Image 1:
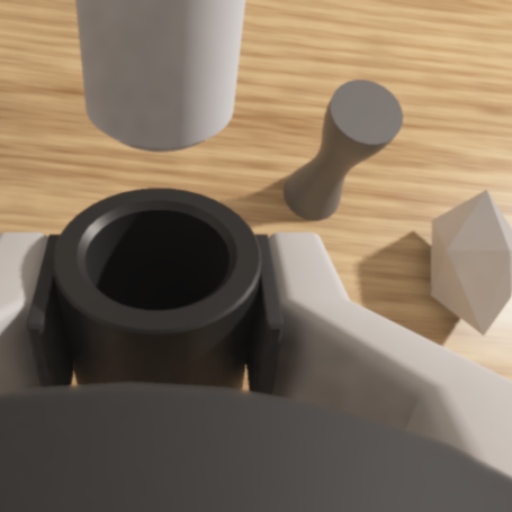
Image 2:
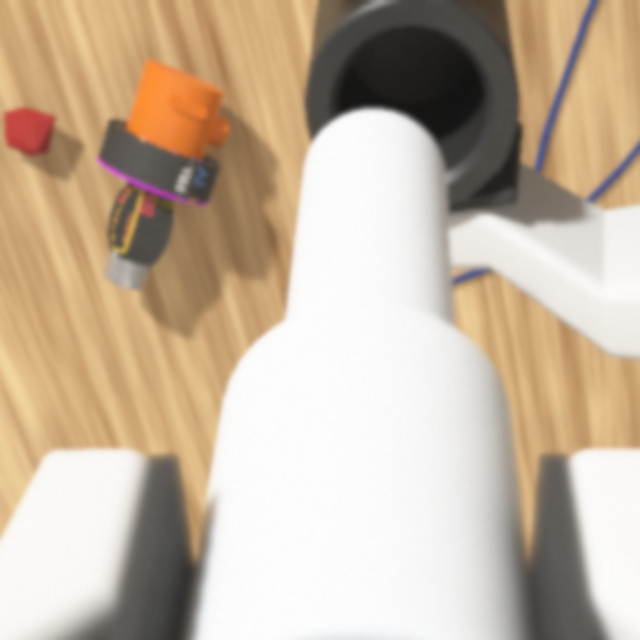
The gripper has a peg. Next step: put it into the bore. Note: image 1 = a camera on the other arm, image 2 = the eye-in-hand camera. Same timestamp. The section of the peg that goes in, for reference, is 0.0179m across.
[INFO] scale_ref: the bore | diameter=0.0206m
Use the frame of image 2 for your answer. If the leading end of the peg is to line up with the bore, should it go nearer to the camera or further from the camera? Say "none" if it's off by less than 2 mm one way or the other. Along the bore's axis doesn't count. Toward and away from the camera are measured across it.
none

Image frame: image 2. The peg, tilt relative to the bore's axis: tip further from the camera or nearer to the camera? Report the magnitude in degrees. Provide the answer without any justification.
further, 1°

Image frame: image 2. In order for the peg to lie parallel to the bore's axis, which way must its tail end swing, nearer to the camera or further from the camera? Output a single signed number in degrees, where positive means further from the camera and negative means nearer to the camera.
1

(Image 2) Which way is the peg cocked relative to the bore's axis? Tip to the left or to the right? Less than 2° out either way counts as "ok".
ok

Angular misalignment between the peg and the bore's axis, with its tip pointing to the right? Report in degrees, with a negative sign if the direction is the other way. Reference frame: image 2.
0

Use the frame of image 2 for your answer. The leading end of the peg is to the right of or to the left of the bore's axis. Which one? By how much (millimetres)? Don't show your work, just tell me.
left, 4.7 mm

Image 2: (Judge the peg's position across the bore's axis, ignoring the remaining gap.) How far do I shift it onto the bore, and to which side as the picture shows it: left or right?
4.7 mm to the right
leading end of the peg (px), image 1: [159, 118]
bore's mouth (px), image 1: [157, 251]
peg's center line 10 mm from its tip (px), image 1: [160, 39]
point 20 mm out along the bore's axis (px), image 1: [153, 125]
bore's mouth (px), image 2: [412, 112]
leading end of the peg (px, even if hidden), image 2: [375, 175]
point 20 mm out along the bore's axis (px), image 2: [412, 180]
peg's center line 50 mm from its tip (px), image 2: [368, 396]
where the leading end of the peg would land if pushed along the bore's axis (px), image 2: [377, 114]
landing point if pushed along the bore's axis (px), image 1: [161, 228]
